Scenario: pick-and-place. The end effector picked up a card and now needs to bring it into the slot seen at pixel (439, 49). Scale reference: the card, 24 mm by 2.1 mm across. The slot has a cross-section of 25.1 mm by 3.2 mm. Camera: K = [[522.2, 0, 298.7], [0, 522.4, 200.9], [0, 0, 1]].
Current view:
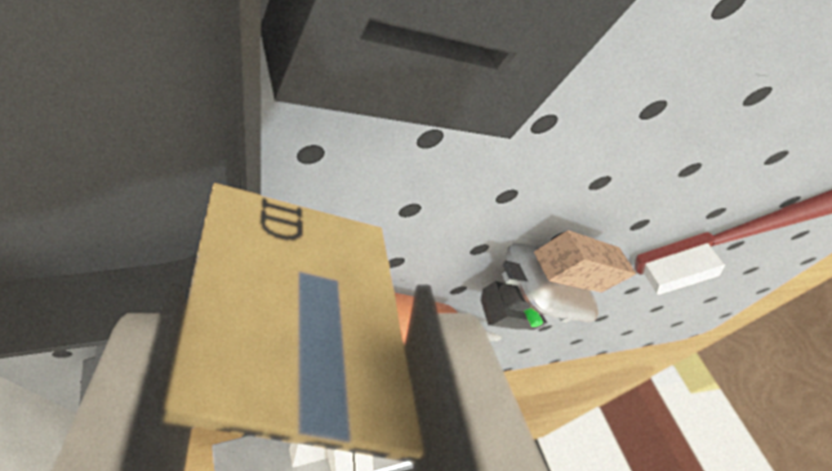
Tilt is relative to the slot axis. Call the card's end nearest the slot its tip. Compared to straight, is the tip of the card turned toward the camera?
No
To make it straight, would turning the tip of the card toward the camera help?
Yes
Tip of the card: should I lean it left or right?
Left.
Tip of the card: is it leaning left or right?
Right.
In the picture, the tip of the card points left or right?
right
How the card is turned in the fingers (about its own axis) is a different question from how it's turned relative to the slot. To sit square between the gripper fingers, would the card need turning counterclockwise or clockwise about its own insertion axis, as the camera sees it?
Counterclockwise
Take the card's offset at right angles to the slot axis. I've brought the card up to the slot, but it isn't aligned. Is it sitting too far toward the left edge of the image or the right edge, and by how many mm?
The left edge, 26.4 mm
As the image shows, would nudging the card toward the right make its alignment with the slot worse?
No
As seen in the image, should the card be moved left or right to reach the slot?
Right
